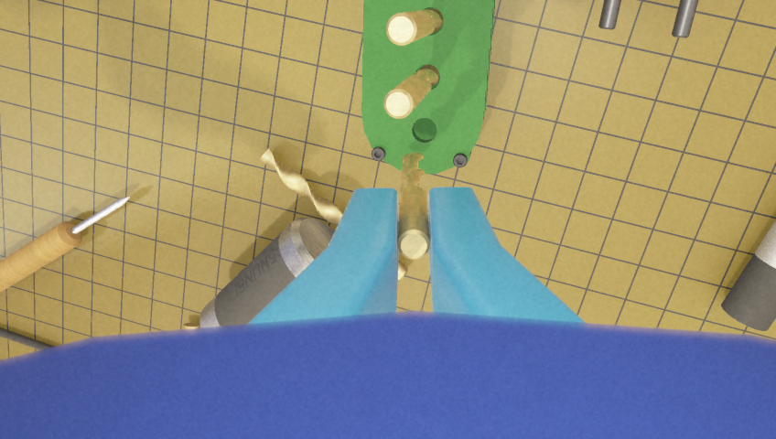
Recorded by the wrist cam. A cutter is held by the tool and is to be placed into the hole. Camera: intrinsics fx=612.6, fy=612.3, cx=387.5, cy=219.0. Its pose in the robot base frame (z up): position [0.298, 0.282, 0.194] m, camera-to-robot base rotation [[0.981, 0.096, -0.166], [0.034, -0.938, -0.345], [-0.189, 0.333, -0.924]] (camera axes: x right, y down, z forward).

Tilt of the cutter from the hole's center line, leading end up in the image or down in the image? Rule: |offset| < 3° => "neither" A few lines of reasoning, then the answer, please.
Leading end at (412, 157)
50 mm back along its center line: (413, 221)
If it were straight, that would be at (377, 213)
The difference has a component of 6.2 px down in the image
At about 4.42 px/mm, that's 6.2 / 4.42 = 1.4 mm
Its tail end leans asin(1.4 / 50) = 2° that way, so its leading end points up in the image
Final answer: neither
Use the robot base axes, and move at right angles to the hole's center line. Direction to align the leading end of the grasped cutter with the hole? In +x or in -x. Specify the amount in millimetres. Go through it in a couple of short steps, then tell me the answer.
Move right ≈ 2.7 mm, along [1.00, 0.03, 0.00]
Move down in the image ≈ -7.4 mm, along [0.03, -1.00, 0.00]
x: 2.7 × 1.0 + -7.4 × 0.03 = 2.5 mm
Final answer: +x, 2.5 mm
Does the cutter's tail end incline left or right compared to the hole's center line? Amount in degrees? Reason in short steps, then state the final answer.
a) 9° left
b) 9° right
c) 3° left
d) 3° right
Leading end at (412, 157)
50 mm back along its center line: (413, 221)
If it were straight, that would be at (377, 213)
The difference has a component of 35.9 px right
At about 4.63 px/mm, that's 35.9 / 4.63 = 7.8 mm
Its tail end leans asin(7.8 / 50) = 9° that way, so its leading end points left
Final answer: b
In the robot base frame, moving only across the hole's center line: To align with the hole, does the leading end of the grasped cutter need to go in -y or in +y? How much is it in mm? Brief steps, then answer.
Move right ≈ 2.7 mm, along [1.00, 0.03, 0.00]
Move down in the image ≈ -7.4 mm, along [0.03, -1.00, 0.00]
y: 2.7 × 0.03 + -7.4 × -1.0 = 7.5 mm
Final answer: +y, 7.5 mm
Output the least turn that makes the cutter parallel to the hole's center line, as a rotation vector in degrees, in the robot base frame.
[-1, -9, 0]
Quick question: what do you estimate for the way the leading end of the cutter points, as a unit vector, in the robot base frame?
[-0.16, 0.02, -0.99]
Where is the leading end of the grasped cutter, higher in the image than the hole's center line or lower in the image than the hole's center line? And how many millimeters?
Lower, 7.4 mm
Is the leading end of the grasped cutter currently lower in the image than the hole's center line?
Yes
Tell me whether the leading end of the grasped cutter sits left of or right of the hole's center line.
Left
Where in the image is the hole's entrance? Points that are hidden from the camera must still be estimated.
(424, 130)
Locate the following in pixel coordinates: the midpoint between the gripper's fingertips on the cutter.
(413, 221)
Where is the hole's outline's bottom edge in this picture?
(424, 142)
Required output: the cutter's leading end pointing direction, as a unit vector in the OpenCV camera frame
[0.03, -0.37, 0.93]
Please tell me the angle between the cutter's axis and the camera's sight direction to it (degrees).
16°
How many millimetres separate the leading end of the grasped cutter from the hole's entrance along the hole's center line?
Hard to tell from nearly end-on: about 0 to 17 mm. A side view would help.
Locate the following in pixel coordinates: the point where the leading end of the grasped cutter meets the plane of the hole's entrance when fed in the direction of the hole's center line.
(414, 154)
